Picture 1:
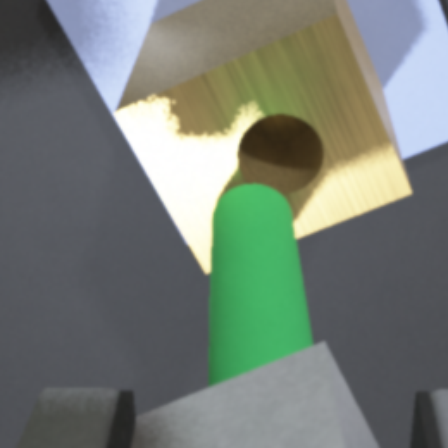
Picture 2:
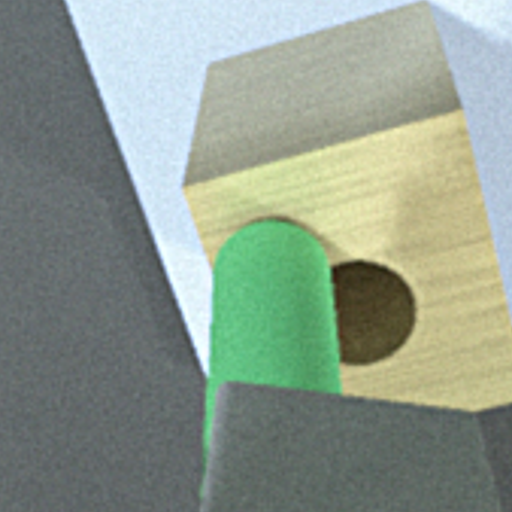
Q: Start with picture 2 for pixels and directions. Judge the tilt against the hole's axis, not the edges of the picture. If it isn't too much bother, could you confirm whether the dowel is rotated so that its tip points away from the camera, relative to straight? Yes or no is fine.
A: No
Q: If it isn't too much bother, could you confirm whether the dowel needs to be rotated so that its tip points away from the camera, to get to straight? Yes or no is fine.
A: Yes
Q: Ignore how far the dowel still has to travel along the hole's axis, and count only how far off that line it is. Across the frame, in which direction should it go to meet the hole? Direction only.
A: right
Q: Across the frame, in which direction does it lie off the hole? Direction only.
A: left
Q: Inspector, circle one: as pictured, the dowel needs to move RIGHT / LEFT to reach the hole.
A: Right
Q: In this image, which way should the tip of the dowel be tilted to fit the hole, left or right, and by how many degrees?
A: Right, 2 degrees
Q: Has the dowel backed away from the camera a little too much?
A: No
